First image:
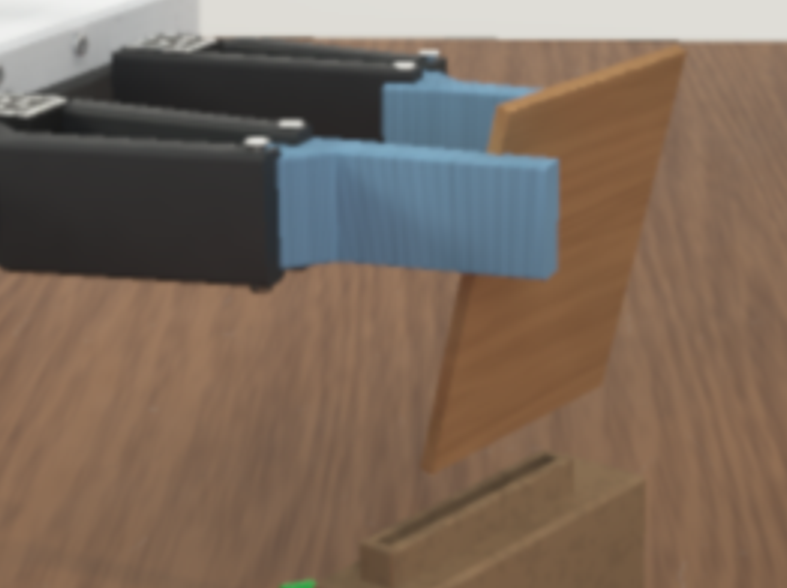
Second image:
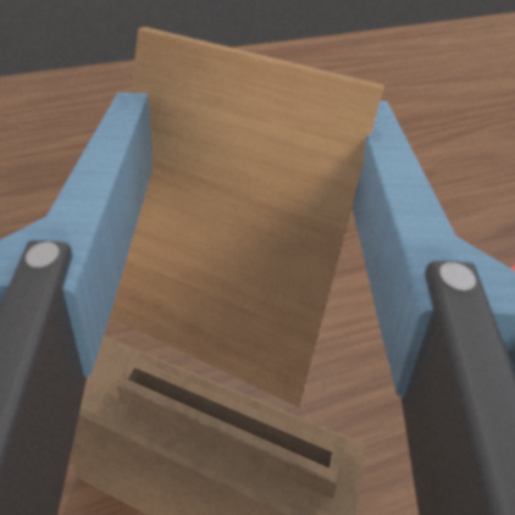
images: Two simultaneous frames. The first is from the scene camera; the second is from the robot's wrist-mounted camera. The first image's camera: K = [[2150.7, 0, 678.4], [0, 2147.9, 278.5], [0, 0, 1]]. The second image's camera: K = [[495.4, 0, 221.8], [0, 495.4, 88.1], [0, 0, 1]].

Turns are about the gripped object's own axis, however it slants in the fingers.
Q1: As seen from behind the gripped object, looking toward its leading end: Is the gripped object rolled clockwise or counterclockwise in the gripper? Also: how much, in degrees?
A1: Clockwise, 19°

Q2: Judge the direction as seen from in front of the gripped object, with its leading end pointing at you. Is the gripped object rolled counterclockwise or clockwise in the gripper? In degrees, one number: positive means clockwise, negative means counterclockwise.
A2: -19

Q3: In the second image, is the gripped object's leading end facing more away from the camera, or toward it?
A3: Away
